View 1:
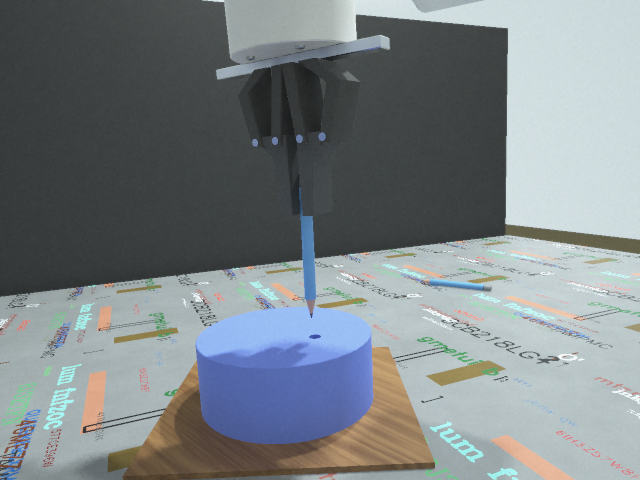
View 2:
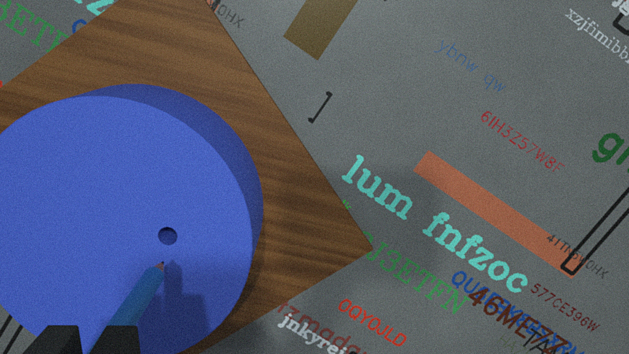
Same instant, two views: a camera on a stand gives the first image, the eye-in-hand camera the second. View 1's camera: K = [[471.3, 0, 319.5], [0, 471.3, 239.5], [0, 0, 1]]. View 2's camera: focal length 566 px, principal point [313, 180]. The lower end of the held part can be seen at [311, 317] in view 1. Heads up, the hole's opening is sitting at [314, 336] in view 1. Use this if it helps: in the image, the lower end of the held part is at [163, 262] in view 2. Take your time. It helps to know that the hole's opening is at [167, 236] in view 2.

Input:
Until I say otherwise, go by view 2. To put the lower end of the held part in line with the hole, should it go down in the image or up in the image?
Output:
Up

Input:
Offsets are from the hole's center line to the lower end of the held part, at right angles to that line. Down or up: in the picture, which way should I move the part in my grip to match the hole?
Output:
up

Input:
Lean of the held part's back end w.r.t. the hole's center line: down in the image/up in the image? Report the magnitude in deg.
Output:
0.0°

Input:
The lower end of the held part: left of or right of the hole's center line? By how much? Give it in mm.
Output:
Right, 2 mm

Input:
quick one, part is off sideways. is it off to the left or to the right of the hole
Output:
to the right
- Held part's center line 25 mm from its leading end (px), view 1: [309, 278]
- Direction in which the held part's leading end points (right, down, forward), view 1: [0.05, 0.99, 0.15]
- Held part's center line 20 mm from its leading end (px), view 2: [147, 285]
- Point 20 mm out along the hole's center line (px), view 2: [153, 255]
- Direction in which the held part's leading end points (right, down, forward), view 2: [0.01, -0.27, 0.96]
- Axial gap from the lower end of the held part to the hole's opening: 14 mm
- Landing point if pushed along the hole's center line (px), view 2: [172, 247]
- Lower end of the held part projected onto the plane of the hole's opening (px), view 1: [312, 339]

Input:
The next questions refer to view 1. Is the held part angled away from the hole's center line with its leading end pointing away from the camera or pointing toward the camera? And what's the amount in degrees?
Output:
0.0°

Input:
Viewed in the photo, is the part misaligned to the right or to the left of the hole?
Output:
Left
